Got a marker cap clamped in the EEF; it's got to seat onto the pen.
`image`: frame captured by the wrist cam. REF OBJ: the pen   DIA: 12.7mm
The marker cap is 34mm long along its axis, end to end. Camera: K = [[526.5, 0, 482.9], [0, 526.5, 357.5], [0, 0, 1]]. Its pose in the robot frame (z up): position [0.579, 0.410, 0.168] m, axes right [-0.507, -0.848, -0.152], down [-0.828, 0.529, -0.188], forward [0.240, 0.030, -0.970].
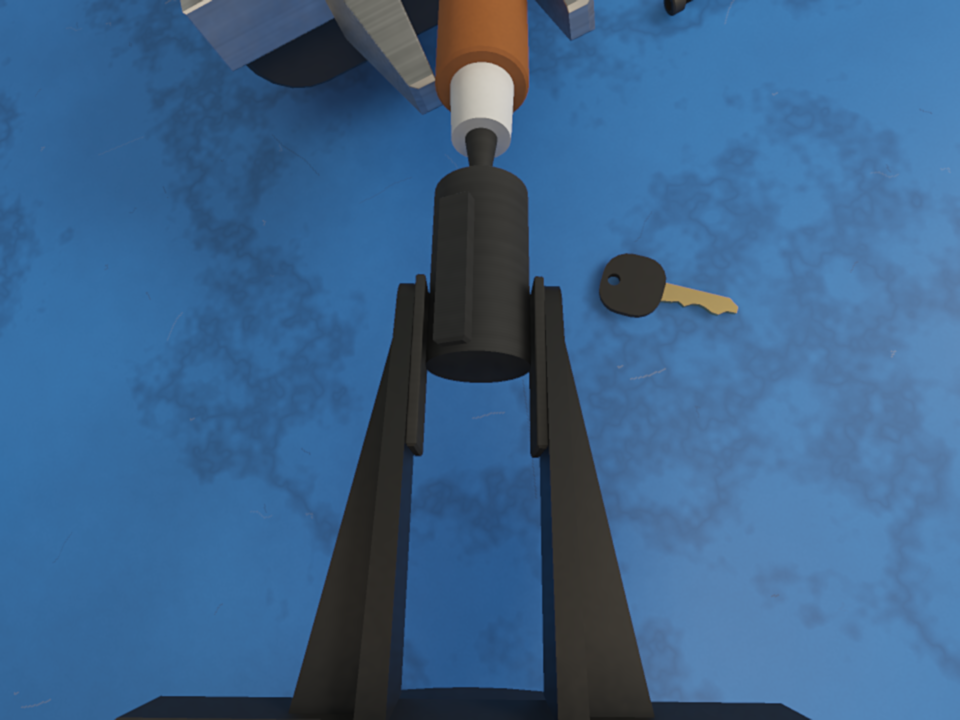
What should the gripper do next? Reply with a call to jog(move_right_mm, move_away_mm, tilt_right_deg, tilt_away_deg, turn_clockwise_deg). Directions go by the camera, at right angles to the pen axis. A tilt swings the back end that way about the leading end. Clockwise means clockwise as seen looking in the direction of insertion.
jog(-0.2, -0.3, 0, 0, 0)
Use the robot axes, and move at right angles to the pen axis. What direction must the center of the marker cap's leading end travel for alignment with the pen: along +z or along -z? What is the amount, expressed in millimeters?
0.3 mm +z
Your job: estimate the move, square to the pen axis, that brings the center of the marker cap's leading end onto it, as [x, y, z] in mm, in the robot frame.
[0.1, 0.1, 0.3]
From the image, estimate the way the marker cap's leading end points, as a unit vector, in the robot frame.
[0.85, -0.50, -0.14]
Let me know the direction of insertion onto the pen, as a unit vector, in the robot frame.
[0.86, -0.50, -0.14]
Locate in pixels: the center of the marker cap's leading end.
(481, 195)
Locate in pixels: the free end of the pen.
(480, 175)
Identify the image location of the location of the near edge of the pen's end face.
(480, 168)
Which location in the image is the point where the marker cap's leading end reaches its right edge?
(527, 196)
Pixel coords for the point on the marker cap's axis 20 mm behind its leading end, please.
(479, 293)
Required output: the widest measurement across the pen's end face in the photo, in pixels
20
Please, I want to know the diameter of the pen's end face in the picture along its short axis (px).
13
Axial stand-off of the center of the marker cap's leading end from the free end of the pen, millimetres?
4.3 mm
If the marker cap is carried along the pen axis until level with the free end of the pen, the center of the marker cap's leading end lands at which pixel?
(481, 176)
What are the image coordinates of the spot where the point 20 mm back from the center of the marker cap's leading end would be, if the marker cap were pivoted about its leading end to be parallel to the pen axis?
(479, 293)
